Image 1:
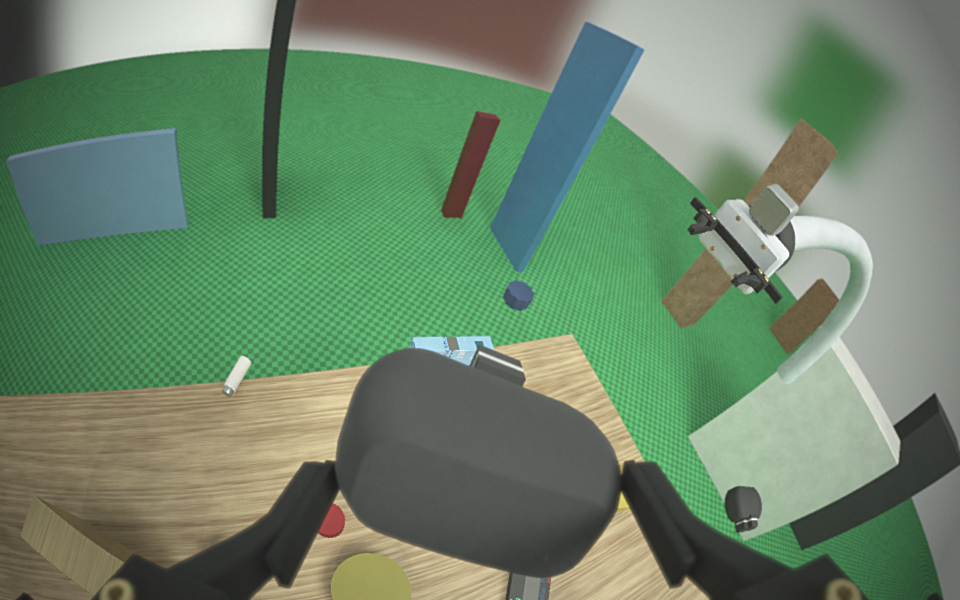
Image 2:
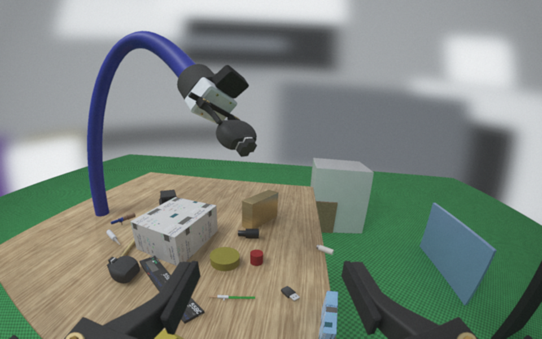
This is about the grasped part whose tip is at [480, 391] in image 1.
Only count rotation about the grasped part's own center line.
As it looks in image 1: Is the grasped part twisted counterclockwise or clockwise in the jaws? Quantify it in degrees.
Clockwise, 23°

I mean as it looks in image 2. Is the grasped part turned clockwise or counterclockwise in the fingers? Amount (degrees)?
Counterclockwise, 23°
